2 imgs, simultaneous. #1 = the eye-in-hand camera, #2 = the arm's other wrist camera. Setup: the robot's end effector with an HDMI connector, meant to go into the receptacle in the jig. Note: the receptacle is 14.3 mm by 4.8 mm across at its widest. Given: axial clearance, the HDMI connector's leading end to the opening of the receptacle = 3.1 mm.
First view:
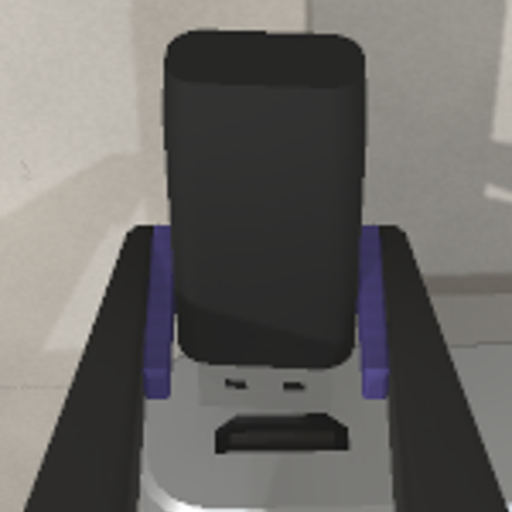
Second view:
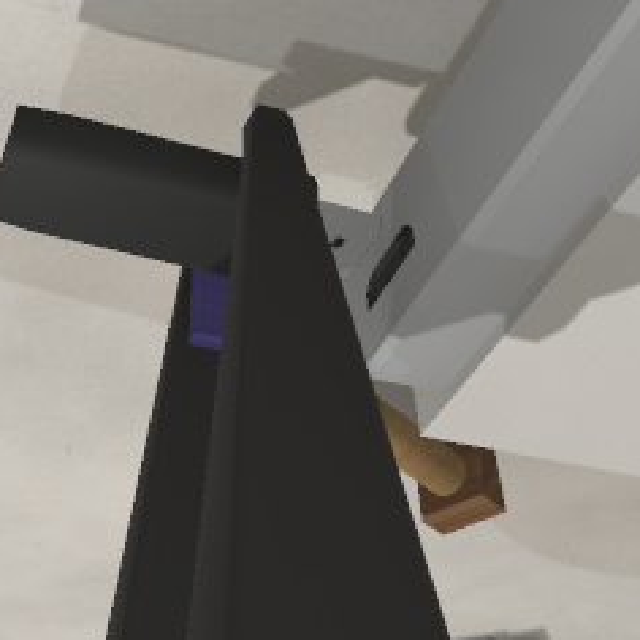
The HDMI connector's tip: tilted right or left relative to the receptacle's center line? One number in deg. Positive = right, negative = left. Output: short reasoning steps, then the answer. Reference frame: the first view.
Tip at (266, 393)
30 mm back along its center line: (265, 194)
If it were straight, that would be at (266, 201)
The difference has a component of 1.5 px left
At about 10.7 px/mm, that's 1.5 / 10.7 = 0.1 mm
Its rear end leans asin(0.1 / 30) = 0° that way
Final answer: 0
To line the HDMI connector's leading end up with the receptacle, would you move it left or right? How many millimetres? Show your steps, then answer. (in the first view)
Tip at (266, 393), receptacle at (282, 432)
Gap along the axis ≈ 3.1 mm
Pushed straight in, it lands at (266, 410)
Its miss has a component of 15.4 px left
Scale that way ≈ 9.25 px/mm
Offset = 15.4 / 9.25 = 1.7 mm
Final answer: Right, 1.7 mm
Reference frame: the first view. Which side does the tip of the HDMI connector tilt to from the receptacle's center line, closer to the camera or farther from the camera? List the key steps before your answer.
Tip at (266, 393)
30 mm back along its center line: (265, 194)
If it were straight, that would be at (266, 201)
The difference has a component of 6.6 px farther from the camera
At about 7.79 px/mm, that's 6.6 / 7.79 = 0.8 mm
Its rear end leans asin(0.8 / 30) = 2° that way, so its tip points closer to the camera
Final answer: Closer
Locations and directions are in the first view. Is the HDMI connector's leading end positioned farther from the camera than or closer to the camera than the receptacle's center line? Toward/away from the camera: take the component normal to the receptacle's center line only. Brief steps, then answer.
The first view: tip at (266, 393), receptacle at (282, 432)
The second view: tip at (359, 248), receptacle at (389, 264)
Let g be the gap along the axis, d the offset away from the first view's camera, and s the offset to the right in the first view
s ≈ -1.7 mm
In the first view it looks 4.1 mm out along the axis: 0.56 g + 0.83 d + 0.01 s = 4.1
In the second view it looks 4.1 mm out along the axis: 0.93 g + 0.25 d - 0.29 s = 4.1
Solving: g = 3.1 mm, d = 2.9 mm
Final answer: Farther
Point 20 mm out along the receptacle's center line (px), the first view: (283, 314)
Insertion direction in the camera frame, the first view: [0.00, 0.73, 0.68]
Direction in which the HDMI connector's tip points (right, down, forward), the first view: [0.00, 0.75, 0.66]
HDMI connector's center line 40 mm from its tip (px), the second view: (54, 175)
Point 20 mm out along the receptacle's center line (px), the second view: (239, 231)
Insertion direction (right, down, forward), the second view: [0.95, 0.24, 0.22]
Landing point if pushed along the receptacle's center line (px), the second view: (381, 253)
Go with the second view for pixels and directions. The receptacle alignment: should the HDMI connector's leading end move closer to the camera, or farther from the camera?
Closer
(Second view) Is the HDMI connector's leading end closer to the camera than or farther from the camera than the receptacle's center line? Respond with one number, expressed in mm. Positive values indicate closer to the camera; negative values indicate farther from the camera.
-3.1
